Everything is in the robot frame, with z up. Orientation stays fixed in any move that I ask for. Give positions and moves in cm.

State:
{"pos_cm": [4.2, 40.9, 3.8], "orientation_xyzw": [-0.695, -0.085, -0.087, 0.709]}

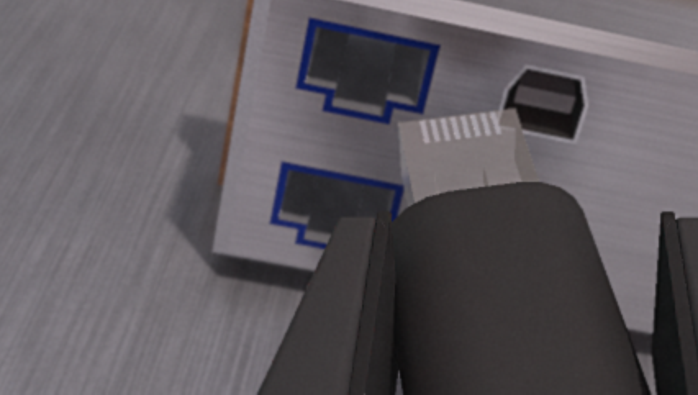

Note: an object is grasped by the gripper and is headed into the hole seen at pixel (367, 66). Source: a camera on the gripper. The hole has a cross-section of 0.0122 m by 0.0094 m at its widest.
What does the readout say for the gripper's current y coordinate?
40.9
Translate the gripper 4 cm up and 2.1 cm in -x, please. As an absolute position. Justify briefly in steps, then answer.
Now at [4.2, 40.9, 3.8]
Move by [-2.1, 0.0, 4.0]
x: 4.2 - 2.1 = 2.1
y: 40.9 + 0.0 = 40.9
z: 3.8 + 4.0 = 7.8
So: [2.1, 40.9, 7.8]
